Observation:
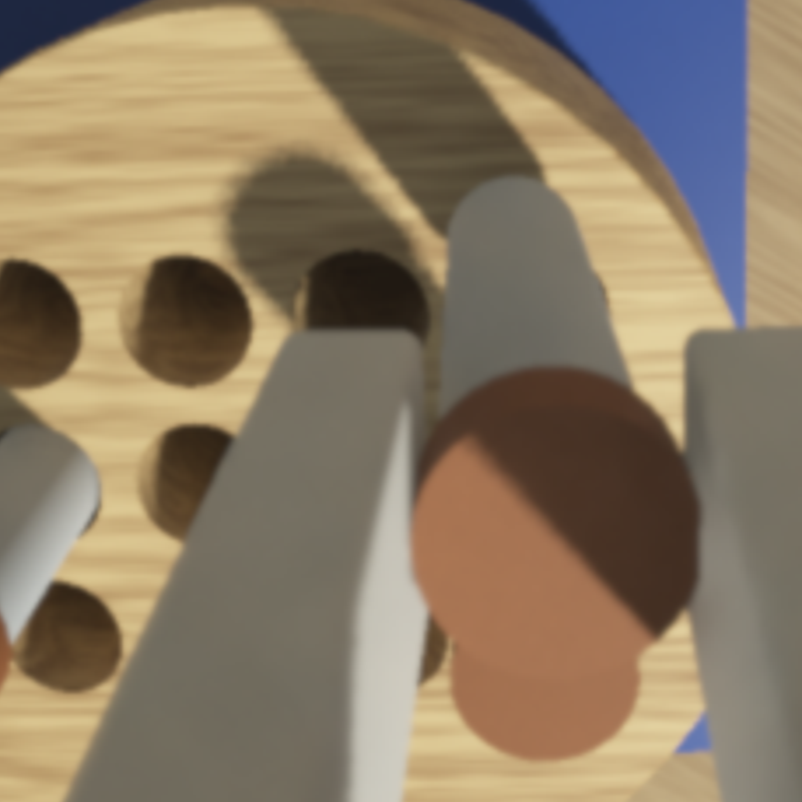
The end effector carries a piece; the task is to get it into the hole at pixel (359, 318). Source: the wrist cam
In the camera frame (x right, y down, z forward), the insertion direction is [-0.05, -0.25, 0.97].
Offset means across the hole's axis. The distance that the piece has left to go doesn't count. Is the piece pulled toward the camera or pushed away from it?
pulled
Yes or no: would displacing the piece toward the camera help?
No
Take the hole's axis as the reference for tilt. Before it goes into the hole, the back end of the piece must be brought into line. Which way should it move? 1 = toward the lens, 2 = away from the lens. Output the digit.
2
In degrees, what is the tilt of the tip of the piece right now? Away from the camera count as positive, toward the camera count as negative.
+3°
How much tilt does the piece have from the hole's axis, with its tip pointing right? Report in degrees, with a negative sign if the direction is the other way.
-2
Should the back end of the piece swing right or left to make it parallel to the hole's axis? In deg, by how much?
left, 2°
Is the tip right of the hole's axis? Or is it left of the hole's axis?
right
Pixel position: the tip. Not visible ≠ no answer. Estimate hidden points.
[513, 241]
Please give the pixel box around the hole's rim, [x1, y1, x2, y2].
[290, 249, 430, 384]
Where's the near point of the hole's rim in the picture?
[375, 251]
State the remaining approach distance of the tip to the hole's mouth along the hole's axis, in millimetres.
6.9 mm
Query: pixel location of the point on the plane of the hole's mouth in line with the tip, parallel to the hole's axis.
[514, 228]
